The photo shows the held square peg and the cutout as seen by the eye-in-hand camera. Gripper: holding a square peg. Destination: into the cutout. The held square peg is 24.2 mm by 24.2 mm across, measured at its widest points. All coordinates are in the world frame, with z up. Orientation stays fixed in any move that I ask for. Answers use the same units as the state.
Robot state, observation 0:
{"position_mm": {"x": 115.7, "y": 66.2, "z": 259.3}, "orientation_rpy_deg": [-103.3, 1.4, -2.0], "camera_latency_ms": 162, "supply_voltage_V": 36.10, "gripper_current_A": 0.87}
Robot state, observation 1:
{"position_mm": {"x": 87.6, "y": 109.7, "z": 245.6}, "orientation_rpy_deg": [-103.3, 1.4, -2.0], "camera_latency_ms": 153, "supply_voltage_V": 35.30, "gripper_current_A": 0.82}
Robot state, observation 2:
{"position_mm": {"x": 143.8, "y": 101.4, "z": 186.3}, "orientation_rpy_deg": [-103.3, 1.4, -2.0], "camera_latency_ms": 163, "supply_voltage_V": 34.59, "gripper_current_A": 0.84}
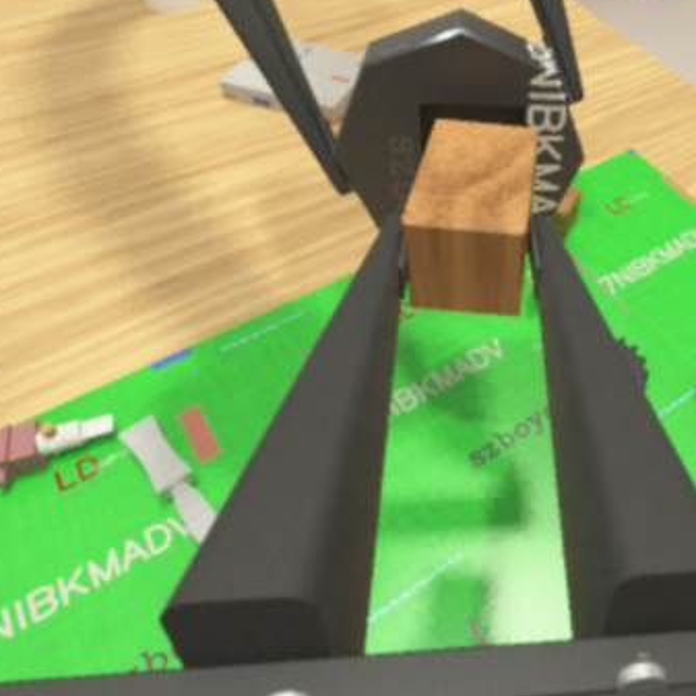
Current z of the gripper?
186.3 mm

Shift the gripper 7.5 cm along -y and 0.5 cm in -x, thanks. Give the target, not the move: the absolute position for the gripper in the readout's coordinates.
{"x": 138.8, "y": 26.4, "z": 186.3}
